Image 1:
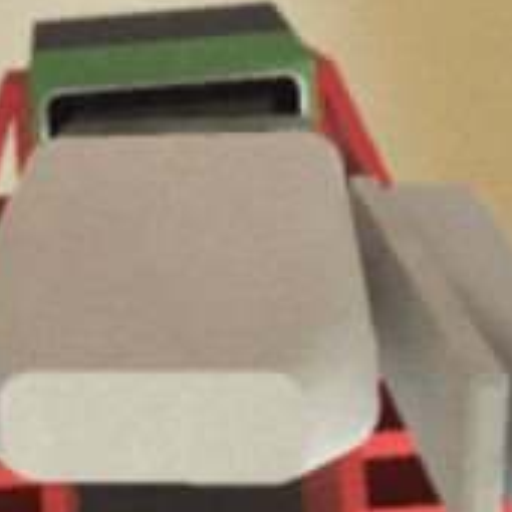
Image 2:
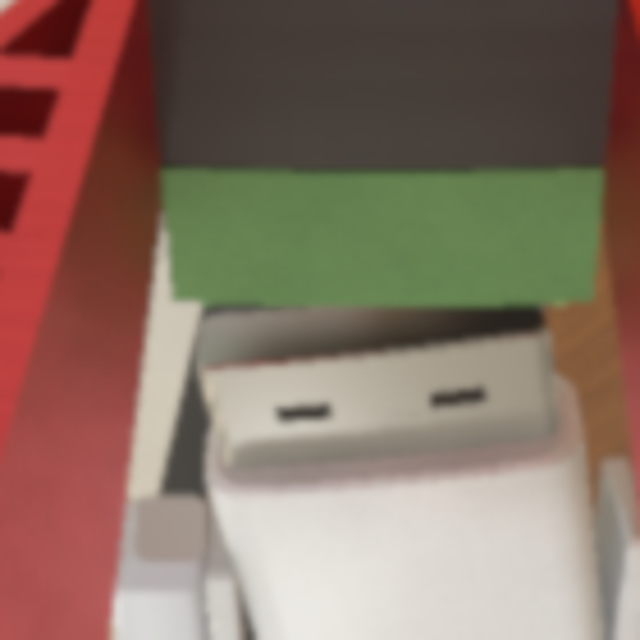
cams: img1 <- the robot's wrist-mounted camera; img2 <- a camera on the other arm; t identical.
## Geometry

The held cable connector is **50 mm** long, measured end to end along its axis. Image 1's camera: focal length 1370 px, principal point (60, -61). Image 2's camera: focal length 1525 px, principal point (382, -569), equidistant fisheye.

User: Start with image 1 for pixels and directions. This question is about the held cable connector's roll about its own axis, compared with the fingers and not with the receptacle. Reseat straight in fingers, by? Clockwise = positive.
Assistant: +4.3°
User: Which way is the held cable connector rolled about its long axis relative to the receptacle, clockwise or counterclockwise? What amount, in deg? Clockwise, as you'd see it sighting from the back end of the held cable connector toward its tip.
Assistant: clockwise, 0.7°
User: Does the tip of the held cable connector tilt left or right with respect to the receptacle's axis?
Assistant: right
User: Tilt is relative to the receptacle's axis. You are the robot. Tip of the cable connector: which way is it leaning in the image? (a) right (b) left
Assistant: a
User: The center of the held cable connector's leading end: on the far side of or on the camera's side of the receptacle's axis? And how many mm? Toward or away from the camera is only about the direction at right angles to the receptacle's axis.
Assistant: far side, 2.0 mm
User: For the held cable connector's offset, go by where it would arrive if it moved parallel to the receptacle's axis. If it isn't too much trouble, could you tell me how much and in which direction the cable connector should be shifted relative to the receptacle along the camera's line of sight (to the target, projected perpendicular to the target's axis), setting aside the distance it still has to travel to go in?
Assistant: 2.0 mm toward the camera
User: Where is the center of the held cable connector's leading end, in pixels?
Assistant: (188, 148)
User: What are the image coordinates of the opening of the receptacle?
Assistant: (174, 117)
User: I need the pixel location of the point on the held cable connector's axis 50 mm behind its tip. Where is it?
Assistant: (151, 427)
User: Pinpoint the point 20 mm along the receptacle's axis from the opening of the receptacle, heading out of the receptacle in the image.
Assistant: (193, 185)
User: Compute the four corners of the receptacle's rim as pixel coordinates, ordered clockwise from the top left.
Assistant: (44, 95), (299, 74), (303, 139), (50, 160)
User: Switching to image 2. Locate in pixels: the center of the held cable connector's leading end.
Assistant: (369, 326)
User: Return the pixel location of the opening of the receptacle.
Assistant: (382, 266)
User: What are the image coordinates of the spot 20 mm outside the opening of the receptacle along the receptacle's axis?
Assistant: (382, 454)
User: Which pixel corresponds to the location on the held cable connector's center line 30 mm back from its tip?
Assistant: (422, 582)
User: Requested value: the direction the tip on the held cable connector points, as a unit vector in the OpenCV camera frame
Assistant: [-0.14, -0.98, -0.13]
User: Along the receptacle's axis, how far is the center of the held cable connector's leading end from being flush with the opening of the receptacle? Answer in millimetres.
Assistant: 4.2 mm
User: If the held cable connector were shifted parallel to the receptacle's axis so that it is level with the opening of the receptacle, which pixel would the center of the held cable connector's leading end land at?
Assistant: (369, 283)
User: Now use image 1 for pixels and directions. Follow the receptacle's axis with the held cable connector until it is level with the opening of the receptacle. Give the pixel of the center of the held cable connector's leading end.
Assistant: (184, 135)
